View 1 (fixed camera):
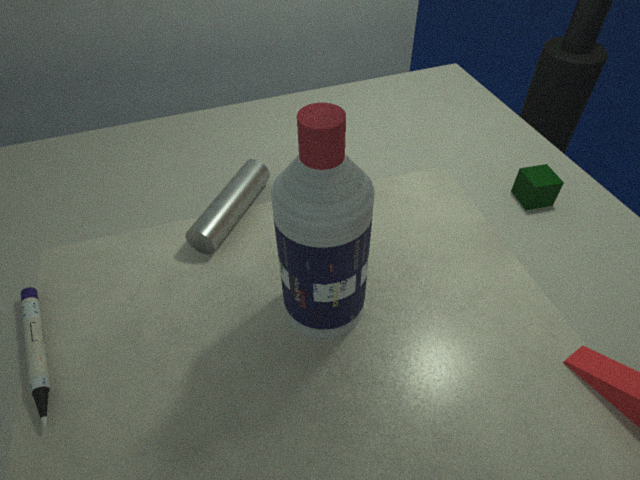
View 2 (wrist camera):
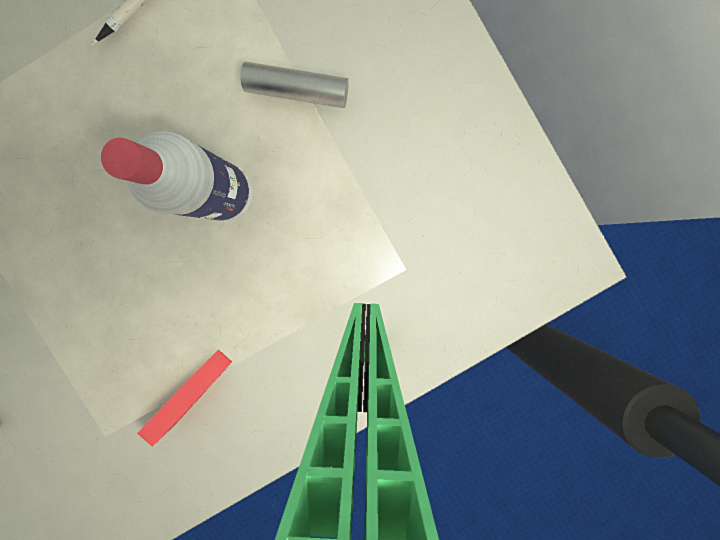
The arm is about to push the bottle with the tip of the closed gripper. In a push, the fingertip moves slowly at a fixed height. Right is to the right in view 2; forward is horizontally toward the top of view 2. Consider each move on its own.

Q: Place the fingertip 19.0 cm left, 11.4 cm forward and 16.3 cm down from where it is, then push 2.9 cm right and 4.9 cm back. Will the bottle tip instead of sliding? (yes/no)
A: yes

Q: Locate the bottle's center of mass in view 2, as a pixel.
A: (195, 182)

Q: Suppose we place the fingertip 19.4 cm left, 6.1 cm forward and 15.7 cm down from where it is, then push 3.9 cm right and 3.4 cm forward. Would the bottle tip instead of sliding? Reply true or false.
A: true
